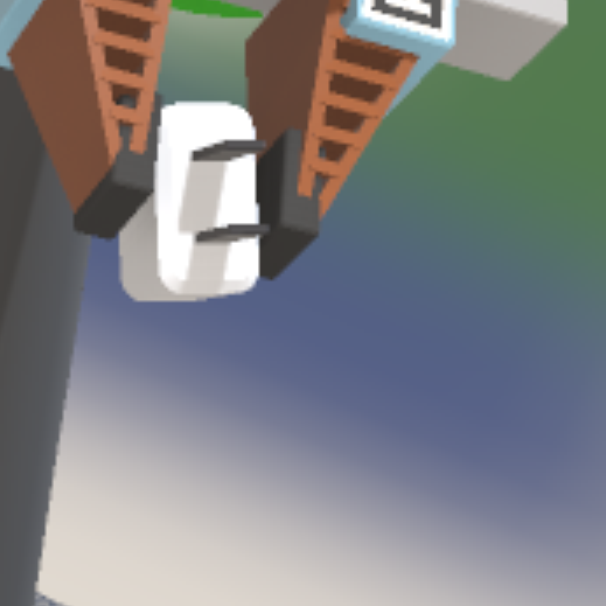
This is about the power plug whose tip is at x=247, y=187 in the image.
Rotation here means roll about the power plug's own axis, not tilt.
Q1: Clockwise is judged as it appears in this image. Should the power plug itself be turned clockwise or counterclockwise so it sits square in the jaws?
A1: Clockwise

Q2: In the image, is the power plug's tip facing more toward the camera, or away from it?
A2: Toward

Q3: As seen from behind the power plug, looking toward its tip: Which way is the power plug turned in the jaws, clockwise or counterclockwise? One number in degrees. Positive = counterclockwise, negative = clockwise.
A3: -14

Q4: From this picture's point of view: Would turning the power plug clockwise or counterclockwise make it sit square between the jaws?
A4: Clockwise

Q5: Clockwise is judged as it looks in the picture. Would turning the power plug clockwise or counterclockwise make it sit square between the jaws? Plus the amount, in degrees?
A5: Clockwise, 14°
